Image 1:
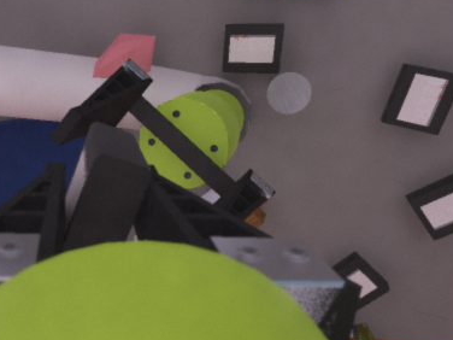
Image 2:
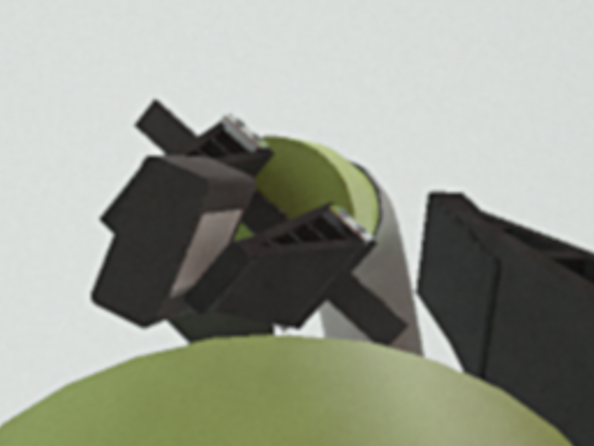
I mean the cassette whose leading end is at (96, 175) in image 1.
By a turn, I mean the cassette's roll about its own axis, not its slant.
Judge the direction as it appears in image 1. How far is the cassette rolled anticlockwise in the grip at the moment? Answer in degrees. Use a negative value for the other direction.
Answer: -18
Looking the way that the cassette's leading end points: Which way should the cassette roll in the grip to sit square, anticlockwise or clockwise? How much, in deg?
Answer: Anticlockwise, 18°
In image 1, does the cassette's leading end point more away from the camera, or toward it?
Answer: Away
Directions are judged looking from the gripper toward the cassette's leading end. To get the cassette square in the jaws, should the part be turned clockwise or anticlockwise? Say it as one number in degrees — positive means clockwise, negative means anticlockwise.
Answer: -18
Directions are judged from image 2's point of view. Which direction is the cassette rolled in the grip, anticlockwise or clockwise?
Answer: Anticlockwise
